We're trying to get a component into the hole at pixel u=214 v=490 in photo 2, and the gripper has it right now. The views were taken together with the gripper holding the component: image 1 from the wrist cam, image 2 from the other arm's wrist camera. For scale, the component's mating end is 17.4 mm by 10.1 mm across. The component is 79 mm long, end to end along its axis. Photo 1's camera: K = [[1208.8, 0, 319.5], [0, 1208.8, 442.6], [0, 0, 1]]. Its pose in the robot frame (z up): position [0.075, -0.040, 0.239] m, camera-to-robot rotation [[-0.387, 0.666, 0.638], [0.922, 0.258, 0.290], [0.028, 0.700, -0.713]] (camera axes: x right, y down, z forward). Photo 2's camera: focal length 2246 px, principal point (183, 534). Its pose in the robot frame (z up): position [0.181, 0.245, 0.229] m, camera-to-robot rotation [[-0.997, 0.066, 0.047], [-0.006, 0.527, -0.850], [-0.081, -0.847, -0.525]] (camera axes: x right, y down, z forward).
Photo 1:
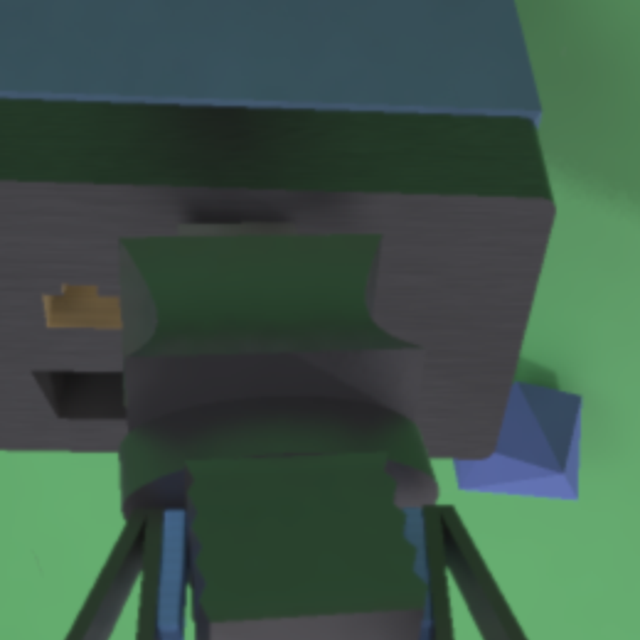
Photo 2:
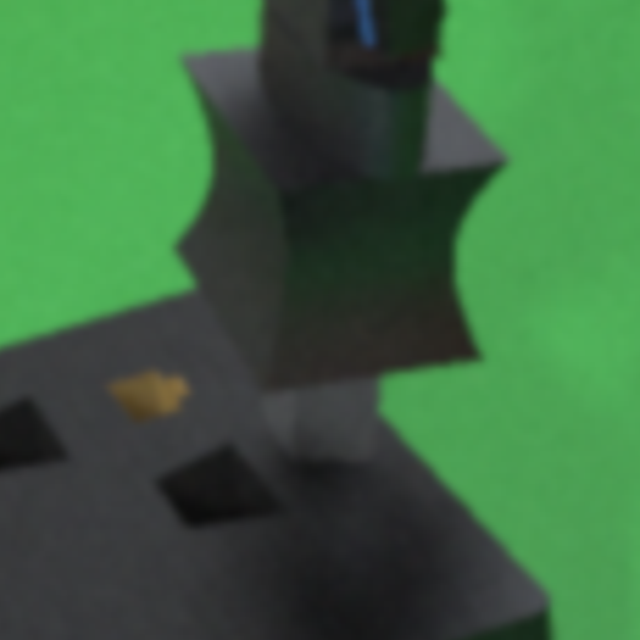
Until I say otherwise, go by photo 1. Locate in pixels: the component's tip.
(235, 251)
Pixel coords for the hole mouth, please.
(255, 316)
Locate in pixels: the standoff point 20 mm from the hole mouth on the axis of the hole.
(254, 407)
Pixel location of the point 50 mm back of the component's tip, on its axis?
(277, 469)
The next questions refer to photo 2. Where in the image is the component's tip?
(312, 430)
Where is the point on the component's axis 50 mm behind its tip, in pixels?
(341, 68)
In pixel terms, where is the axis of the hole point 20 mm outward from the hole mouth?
(189, 351)
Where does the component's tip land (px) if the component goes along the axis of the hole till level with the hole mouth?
(314, 442)
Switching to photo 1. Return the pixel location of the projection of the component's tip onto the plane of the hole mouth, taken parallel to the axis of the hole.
(235, 243)
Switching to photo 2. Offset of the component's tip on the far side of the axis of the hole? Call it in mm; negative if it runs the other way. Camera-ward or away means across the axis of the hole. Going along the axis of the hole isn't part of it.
7.5
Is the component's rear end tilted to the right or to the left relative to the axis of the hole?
Right
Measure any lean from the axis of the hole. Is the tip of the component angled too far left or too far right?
Too far left
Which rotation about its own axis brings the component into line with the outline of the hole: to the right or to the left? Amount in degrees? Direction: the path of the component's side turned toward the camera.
Right, 1.8°
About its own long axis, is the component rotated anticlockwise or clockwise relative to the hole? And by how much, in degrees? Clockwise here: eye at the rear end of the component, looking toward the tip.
Clockwise, 1.8°
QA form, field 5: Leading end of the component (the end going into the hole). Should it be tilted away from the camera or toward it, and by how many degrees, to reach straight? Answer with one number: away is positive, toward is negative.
-4.3°
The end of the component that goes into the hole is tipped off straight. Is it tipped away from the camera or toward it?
away
